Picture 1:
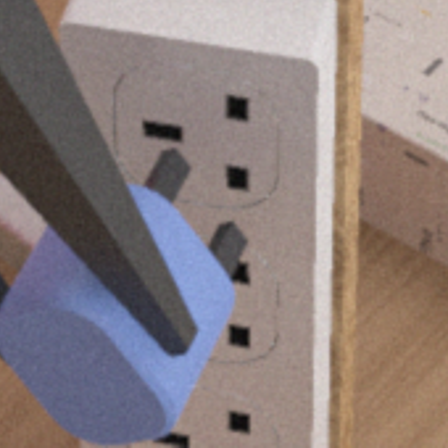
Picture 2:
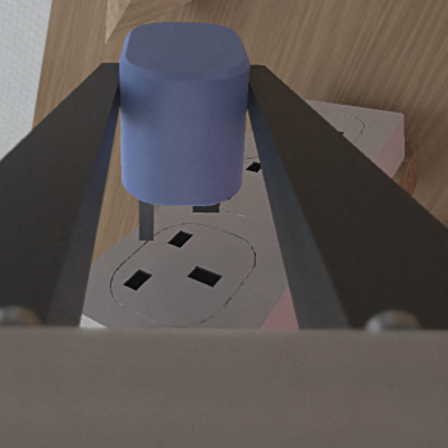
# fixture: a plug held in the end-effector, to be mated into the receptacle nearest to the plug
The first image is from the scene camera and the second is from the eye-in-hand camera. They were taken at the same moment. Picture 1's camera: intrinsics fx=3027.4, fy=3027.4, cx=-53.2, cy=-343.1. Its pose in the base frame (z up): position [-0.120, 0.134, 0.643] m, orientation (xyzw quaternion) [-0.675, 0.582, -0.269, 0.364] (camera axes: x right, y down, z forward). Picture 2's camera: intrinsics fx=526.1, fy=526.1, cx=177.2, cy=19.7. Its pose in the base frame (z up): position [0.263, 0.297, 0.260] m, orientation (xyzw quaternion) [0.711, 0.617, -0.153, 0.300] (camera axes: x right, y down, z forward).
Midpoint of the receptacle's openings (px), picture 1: (195, 136)
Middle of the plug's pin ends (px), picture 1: (174, 203)
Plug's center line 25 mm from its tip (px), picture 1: (131, 283)
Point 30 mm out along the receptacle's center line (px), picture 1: (165, 233)
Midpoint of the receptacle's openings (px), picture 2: (184, 268)
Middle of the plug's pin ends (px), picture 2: (180, 209)
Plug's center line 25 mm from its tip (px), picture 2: (182, 135)
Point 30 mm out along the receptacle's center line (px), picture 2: (173, 179)
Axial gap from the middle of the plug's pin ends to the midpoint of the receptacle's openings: 20 mm
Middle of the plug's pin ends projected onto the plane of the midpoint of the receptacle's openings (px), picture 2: (187, 266)
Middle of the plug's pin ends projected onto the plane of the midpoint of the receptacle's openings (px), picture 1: (193, 139)
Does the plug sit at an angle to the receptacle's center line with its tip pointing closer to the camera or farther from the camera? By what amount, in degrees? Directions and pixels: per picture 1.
2 degrees closer
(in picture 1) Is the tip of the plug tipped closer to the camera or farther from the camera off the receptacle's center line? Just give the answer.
Closer
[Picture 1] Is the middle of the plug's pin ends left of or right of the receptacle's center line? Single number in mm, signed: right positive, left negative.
0
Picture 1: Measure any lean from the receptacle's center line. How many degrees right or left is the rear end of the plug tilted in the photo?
8° left.
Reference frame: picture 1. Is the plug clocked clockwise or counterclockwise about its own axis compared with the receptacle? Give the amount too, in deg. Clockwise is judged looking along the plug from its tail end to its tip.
36 degrees counterclockwise
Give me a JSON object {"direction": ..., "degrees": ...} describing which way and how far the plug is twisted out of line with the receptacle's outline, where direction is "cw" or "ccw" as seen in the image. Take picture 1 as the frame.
{"direction": "ccw", "degrees": 36}
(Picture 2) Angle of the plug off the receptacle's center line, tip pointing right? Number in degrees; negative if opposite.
-7
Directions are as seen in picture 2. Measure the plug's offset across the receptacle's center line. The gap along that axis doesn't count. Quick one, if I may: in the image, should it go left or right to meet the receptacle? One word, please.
left
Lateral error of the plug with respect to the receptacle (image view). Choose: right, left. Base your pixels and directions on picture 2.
Right
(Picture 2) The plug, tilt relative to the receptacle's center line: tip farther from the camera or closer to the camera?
Farther
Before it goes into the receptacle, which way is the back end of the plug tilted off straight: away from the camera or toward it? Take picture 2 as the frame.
The back end is tilted 5° toward the camera.
